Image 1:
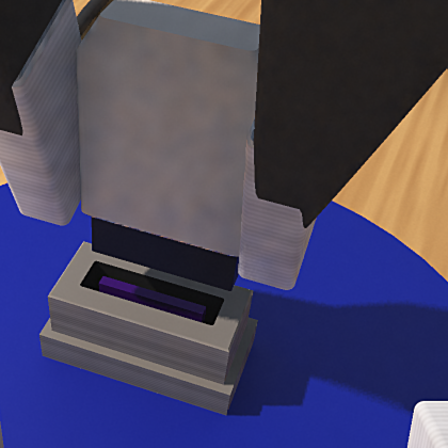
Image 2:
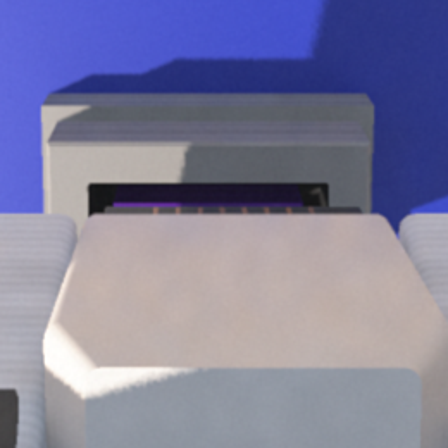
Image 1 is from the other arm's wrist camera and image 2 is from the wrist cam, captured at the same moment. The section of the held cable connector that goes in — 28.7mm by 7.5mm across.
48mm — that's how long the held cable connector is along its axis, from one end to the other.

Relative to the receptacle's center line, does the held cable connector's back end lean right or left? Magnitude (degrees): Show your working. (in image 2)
Tip at x=232, y=238
30 mm back along its center line: x=243, y=336
If it were straight, that would be at x=243, y=353
The difference has a component of 1.1 px right
At about 11.43 px/mm, that's 1.1 / 11.43 = 0.1 mm
Its back end leans asin(0.1 / 30) = 0° that way
Final answer: 0°
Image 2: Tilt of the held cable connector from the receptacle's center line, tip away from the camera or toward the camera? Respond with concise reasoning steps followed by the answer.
If it were straight, the held cable connector would be seen about 19° from end-on
It's seen about 17° from end-on
Its back end leans 19 - 17 = 2° toward the camera, so its tip points away from the camera
Final answer: away
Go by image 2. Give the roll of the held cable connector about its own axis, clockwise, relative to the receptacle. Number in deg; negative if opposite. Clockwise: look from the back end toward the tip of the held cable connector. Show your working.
Across its tip, its midline runs from x=105, y=238 to x=359, y=238
Matched to the receptacle, that would run from x=105, y=238 to x=359, y=238
So it's rolled about 0°
Final answer: 0
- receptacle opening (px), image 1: x=152, y=292
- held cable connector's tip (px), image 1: x=166, y=259
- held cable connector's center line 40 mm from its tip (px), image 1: x=181, y=69
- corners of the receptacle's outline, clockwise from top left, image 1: x=94, y=260, x=225, y=298, x=213, y=326, x=79, y=285
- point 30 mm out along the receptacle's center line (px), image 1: x=156, y=176
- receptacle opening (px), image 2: x=208, y=214
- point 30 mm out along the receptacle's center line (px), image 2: x=211, y=311
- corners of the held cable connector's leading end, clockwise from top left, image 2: x=105, y=206, x=360, y=206, x=359, y=270, x=105, y=270
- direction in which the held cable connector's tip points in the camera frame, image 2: [0.00, -0.14, 0.99]
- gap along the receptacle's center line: 10.0 mm
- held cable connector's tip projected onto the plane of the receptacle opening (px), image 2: x=230, y=211
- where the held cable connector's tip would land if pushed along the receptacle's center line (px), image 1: x=164, y=294
